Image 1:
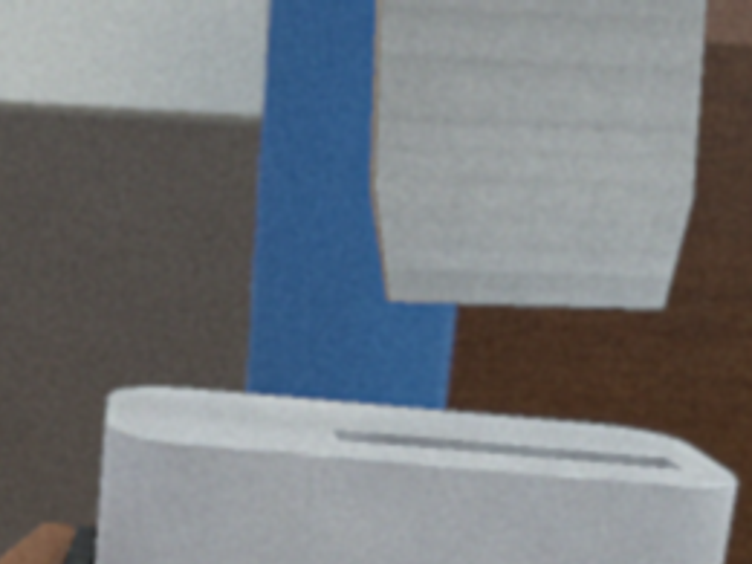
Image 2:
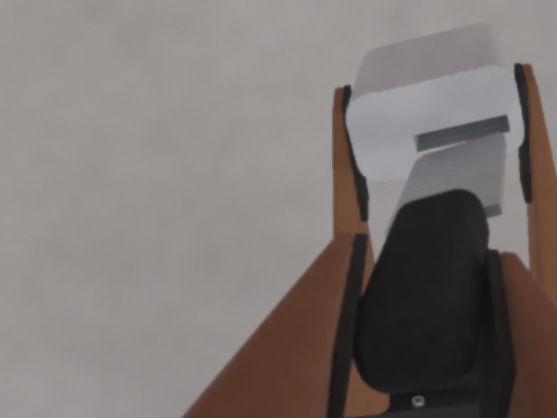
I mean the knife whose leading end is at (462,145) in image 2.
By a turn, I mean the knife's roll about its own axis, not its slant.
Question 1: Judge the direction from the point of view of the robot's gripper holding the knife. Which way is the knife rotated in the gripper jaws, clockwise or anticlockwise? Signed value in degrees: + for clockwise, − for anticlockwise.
-24.6
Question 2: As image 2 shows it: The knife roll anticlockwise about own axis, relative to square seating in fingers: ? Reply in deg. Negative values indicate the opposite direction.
24.6
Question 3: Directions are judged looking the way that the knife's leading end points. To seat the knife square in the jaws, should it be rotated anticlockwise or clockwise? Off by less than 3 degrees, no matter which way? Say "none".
Clockwise
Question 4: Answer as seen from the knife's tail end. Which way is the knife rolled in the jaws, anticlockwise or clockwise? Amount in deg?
Anticlockwise, 24.6 degrees
